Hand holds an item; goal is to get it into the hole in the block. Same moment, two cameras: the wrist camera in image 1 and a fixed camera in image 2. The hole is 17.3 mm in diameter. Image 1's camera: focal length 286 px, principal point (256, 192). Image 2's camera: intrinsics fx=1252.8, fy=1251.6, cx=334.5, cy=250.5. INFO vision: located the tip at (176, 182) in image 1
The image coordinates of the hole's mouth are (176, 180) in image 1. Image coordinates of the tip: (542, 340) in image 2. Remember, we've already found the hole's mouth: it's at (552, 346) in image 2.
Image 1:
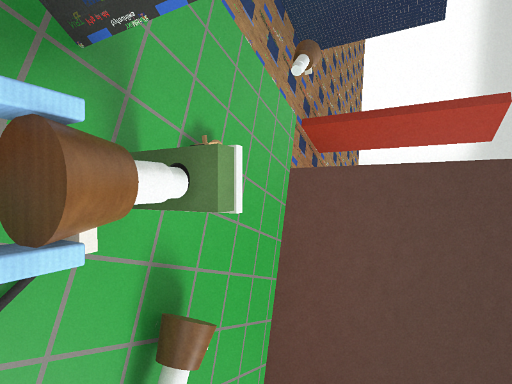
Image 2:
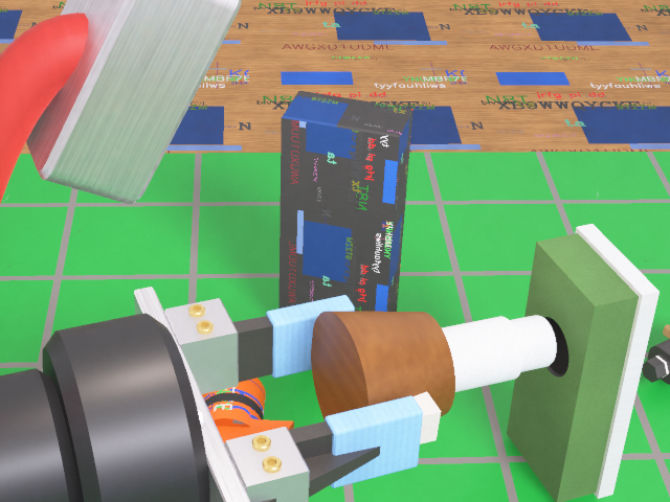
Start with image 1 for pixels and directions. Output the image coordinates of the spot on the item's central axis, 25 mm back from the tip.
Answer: (137, 182)
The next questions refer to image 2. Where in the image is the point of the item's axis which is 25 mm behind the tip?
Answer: (469, 355)
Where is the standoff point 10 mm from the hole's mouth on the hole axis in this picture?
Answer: (523, 353)
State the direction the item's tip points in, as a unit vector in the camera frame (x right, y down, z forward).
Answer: [0.92, -0.15, 0.37]
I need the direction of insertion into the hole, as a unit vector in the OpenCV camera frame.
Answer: [0.93, -0.18, 0.32]
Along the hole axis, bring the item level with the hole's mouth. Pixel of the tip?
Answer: (557, 336)
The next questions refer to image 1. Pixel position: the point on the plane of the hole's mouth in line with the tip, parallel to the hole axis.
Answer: (183, 183)
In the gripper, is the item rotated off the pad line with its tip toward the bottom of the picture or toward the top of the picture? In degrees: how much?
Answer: 1° up
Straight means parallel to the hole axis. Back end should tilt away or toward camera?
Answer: away
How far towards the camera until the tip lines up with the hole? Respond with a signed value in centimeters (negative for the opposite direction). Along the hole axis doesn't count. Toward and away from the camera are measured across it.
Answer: -0.52
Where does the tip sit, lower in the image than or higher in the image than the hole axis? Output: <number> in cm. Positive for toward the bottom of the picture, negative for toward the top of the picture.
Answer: +0.14
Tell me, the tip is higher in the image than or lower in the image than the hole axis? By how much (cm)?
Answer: 0.14 cm lower
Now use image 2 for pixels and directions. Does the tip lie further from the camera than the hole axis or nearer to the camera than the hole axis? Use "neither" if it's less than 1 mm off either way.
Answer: nearer
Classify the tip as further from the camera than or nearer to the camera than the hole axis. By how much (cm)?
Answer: 0.47 cm nearer
